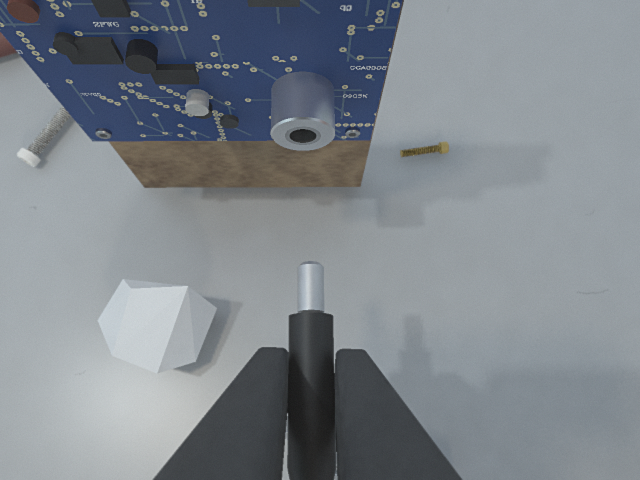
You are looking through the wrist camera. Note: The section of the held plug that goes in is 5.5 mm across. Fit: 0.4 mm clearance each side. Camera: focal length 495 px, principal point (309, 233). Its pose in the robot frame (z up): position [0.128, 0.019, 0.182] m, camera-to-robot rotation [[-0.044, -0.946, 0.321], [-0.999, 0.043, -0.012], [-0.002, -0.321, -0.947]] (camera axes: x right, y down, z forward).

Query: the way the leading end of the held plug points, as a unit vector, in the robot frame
[1.00, -0.04, 0.00]

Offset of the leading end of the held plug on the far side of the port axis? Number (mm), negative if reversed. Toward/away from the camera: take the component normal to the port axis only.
-0.2

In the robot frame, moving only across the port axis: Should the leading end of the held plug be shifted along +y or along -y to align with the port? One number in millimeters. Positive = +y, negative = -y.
1.7

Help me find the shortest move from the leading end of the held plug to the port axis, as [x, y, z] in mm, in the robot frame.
[0.1, 1.7, -0.2]

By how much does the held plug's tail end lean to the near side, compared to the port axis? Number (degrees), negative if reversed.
0

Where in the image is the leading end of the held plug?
(310, 263)

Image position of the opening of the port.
(302, 135)

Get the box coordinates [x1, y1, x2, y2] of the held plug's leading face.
[301, 261, 319, 265]

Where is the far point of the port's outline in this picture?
(303, 142)

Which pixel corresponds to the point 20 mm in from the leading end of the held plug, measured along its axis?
(311, 361)

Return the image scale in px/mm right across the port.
4.4

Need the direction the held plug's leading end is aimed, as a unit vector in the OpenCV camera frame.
[0.00, -0.95, 0.32]

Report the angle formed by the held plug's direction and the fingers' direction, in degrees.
52

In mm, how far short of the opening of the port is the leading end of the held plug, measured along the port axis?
30.3 mm

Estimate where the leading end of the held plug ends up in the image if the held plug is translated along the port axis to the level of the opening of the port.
(310, 135)
